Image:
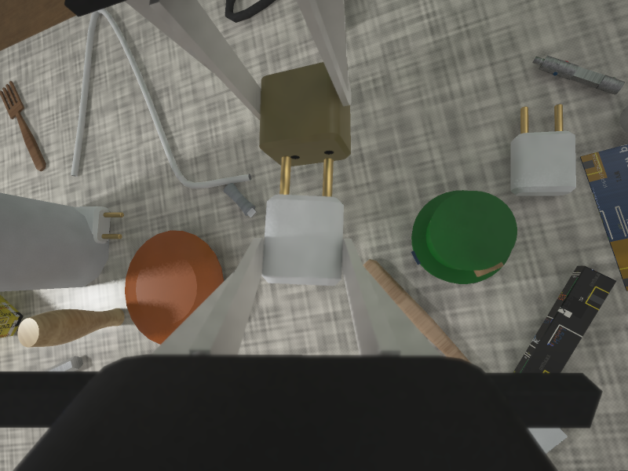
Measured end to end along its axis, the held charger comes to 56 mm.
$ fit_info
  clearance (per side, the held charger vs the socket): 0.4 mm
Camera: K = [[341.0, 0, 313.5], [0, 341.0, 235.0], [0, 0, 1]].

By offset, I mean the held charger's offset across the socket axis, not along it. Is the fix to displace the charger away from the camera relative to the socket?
Yes

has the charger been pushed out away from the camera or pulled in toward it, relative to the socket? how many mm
pulled in toward the camera, 24.3 mm

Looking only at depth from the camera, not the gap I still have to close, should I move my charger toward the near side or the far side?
Toward the far side.

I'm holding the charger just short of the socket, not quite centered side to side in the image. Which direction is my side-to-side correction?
Rightward.

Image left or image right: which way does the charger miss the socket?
Image left

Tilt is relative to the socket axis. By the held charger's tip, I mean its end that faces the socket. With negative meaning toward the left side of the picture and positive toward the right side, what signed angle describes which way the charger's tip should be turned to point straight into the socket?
-2.4°

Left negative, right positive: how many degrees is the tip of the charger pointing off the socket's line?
2.4°

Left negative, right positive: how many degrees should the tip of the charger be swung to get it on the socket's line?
-2.4°

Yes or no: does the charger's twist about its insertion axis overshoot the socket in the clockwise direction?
Yes

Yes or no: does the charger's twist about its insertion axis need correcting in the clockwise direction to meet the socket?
No

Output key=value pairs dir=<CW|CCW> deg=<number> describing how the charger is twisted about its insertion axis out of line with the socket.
dir=CW deg=20.8
